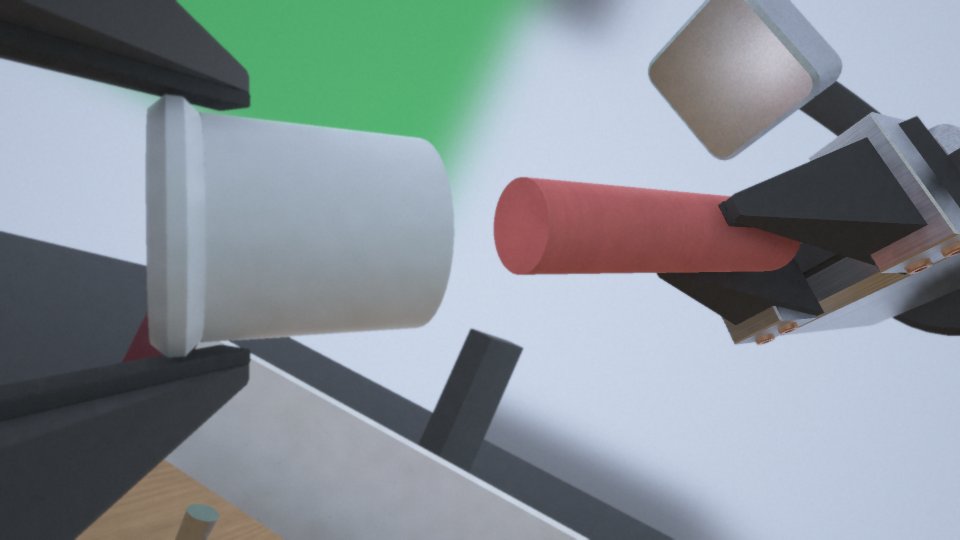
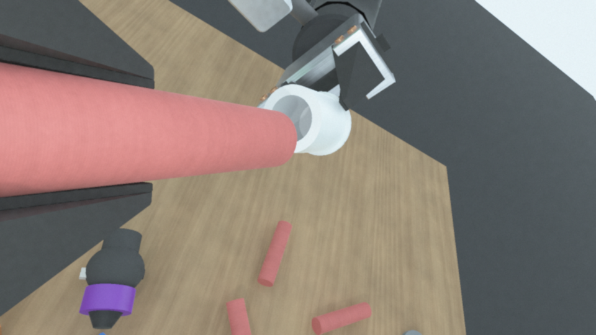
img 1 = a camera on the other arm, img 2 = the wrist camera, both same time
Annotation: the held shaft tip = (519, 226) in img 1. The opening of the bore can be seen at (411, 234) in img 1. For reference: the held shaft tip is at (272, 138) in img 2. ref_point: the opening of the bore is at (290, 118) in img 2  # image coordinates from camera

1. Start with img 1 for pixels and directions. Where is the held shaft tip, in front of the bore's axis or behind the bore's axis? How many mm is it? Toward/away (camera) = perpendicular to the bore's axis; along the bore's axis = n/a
behind, 11.3 mm

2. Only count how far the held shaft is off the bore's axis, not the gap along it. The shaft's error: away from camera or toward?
Away from the camera.

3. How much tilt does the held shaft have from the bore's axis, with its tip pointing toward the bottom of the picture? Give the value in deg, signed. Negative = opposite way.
0

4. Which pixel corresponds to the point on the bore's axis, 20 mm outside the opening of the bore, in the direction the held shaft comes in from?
(525, 236)

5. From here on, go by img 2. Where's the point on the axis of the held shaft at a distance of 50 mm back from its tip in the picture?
(139, 134)

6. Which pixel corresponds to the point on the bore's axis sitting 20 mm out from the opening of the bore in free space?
(263, 114)

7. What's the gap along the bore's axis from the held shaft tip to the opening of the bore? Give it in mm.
26.2 mm

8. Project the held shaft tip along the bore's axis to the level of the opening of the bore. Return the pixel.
(306, 140)

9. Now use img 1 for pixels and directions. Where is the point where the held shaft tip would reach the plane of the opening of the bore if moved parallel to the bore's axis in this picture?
(385, 221)

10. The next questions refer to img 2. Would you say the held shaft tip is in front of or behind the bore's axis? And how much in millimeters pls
in front, 8.3 mm

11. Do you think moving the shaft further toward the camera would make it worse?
Yes

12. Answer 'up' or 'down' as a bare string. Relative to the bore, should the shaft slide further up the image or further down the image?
up

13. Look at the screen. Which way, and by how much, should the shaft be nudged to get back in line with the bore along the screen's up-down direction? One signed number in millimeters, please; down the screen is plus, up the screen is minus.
-7.8 mm
